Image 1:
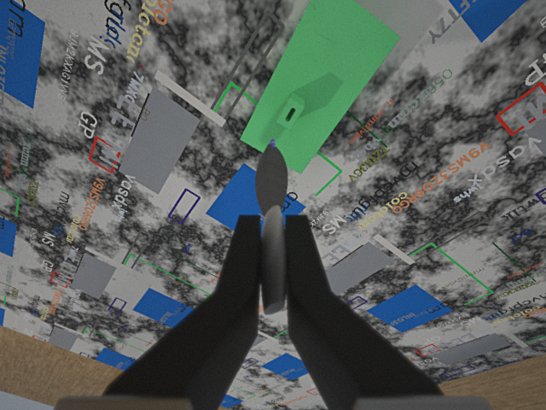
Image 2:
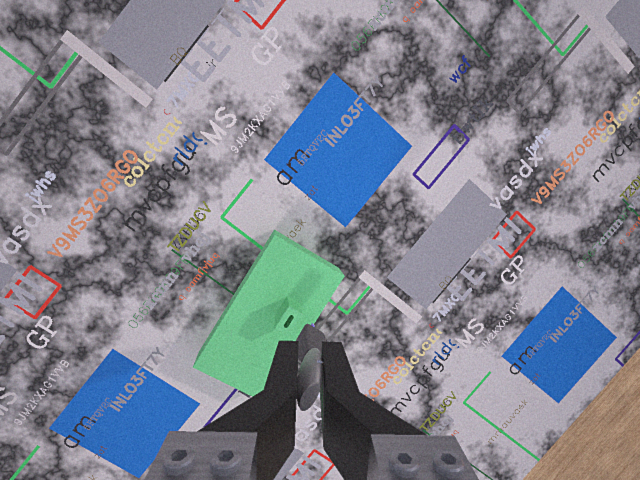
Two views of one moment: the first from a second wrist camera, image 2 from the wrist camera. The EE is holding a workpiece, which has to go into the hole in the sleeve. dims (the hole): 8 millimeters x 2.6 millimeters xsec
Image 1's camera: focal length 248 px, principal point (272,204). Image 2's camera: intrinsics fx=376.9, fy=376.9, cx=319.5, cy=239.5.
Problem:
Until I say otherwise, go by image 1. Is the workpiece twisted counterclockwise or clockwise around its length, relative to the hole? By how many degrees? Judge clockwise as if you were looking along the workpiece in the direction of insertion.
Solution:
Counterclockwise, 1°

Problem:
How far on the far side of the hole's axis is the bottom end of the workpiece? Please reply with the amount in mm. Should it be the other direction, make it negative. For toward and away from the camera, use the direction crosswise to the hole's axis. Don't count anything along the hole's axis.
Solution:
+8.1

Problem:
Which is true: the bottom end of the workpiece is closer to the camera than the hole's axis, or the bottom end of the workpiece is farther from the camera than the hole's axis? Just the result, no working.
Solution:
Farther

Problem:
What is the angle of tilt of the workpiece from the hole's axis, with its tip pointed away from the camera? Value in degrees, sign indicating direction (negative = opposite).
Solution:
-9

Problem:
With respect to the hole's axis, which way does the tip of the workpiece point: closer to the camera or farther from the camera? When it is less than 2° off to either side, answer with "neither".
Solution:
Closer

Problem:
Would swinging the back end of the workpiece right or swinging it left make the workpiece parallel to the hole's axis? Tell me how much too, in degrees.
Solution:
Left, 8°

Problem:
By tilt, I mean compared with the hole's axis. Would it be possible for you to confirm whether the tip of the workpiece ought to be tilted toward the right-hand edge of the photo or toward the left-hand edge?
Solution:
It ought to be tilted toward the right-hand edge.

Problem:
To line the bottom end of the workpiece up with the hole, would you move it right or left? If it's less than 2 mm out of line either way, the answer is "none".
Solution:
Right

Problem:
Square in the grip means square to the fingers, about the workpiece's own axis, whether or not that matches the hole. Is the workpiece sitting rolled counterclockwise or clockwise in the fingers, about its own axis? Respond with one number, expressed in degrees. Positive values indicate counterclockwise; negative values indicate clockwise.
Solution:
-28
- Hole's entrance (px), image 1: (290,114)
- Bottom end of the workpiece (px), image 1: (270,143)
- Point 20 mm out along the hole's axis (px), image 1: (288,126)
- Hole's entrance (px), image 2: (288,321)
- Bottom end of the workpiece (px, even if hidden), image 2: (309,329)
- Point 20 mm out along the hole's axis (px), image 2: (290,337)
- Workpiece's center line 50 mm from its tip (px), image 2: (309,363)
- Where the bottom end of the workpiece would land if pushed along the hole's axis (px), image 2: (304,309)
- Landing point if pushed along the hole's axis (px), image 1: (275,126)

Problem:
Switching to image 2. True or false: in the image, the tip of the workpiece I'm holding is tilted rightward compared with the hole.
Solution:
True

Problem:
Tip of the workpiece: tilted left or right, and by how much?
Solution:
Right by 4°
